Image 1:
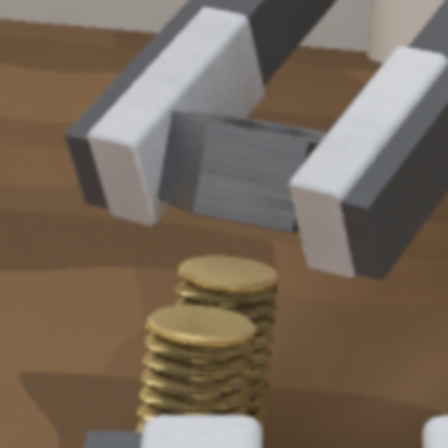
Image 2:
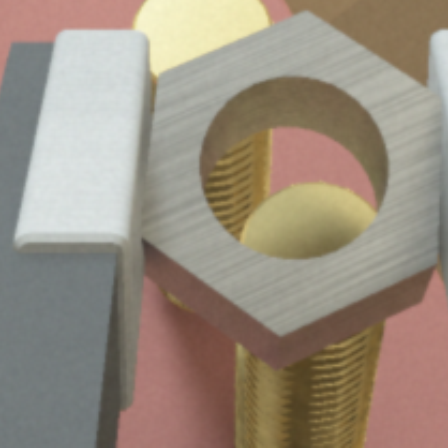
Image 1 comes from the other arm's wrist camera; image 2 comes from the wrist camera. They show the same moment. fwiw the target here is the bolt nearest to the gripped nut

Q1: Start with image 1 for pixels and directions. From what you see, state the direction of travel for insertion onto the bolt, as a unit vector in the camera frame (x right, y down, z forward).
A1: [-0.10, 0.97, 0.22]
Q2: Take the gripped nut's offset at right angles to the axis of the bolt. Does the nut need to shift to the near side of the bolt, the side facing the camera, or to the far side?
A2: far
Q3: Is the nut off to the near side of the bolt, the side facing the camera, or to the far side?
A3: near
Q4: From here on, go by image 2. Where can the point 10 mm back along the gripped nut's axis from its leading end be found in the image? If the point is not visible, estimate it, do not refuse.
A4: (292, 178)
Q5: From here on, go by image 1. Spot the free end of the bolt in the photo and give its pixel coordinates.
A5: (229, 269)
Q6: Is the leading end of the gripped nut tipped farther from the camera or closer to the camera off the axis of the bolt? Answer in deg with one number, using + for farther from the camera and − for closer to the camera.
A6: -8
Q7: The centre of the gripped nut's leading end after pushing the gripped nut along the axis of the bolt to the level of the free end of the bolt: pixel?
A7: (246, 273)
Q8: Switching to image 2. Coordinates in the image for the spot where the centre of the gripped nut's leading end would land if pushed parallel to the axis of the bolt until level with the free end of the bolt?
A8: (286, 252)
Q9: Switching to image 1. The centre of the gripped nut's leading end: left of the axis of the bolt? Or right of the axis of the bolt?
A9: Right
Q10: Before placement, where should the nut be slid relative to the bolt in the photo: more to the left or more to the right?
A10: It should be slid more to the left.
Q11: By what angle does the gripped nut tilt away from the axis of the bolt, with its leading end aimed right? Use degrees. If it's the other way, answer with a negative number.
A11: -4
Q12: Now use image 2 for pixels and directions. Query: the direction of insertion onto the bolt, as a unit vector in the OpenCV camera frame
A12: [0.00, 0.63, 0.78]
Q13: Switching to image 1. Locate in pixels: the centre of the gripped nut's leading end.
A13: (251, 216)
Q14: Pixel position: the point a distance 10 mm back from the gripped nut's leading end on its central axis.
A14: (263, 151)
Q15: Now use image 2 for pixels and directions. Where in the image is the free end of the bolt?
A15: (316, 251)
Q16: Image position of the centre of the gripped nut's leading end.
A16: (288, 211)
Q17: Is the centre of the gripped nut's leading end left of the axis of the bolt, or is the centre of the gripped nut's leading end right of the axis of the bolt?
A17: Left
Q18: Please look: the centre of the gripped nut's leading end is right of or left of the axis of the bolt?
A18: Left
